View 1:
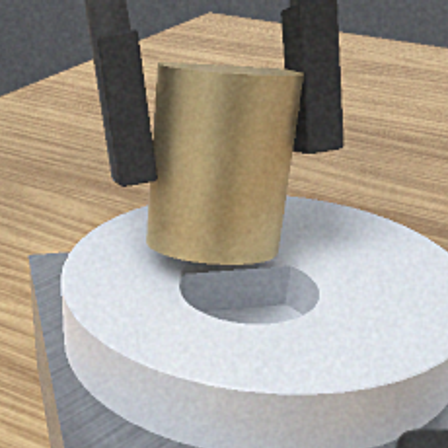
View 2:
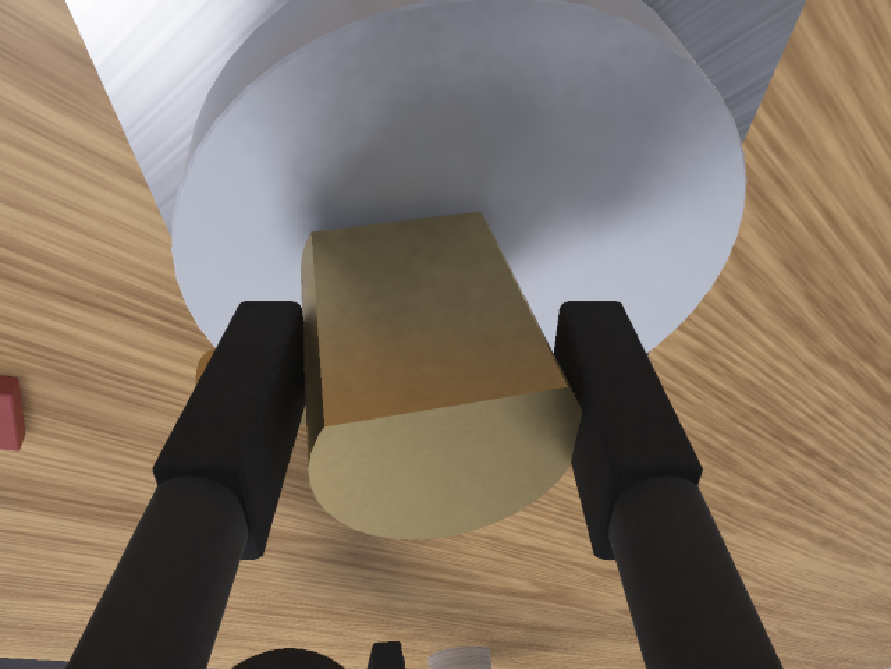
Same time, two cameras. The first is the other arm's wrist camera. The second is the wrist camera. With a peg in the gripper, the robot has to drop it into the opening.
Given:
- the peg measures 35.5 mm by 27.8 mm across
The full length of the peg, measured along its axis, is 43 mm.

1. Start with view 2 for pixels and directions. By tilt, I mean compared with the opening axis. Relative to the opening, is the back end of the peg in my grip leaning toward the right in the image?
Yes
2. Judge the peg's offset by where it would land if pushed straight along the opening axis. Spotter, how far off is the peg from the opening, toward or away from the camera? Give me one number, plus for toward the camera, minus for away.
+16.9 mm
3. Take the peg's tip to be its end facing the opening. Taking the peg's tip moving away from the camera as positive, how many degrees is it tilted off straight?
10°
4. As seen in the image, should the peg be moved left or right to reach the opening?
Right
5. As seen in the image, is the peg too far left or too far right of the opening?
Too far left
